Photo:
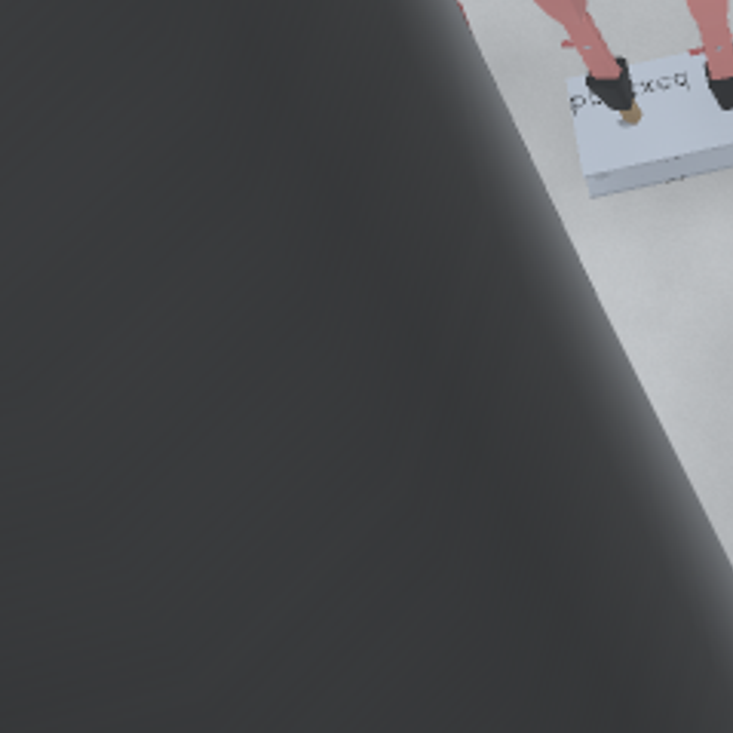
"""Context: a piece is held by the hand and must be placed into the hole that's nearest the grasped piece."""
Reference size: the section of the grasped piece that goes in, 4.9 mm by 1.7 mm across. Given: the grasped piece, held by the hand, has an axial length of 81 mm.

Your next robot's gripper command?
Swing the piece's tail end 6.8° to the right and 3.5° toward the viewer, pivoting on its tip. Turn it 22.5° anticlockwise, as seen from its tail end. Move the piece 1.2 mm to the left and 1.4 mm away from the viewer. Then push it straight in.
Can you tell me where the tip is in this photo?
(634, 122)
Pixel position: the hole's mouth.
(628, 122)
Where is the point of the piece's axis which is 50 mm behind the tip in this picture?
(569, 7)
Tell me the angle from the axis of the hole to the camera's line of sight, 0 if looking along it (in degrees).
28.7°
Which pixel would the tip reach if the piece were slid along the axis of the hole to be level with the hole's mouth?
(635, 126)
